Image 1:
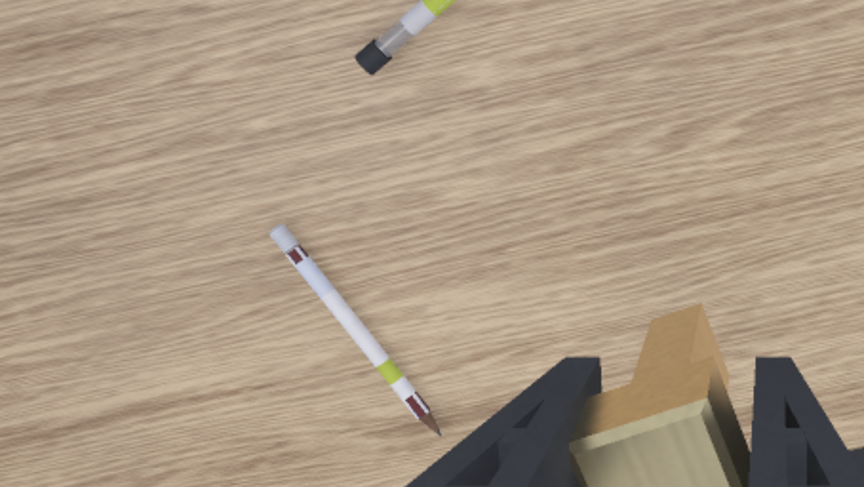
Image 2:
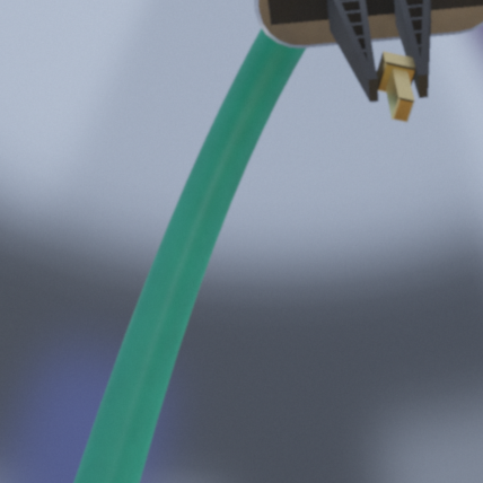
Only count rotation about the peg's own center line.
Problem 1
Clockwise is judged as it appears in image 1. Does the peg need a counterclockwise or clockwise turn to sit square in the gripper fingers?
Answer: Clockwise
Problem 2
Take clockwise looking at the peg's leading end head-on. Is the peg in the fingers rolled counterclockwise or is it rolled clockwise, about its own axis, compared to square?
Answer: Clockwise
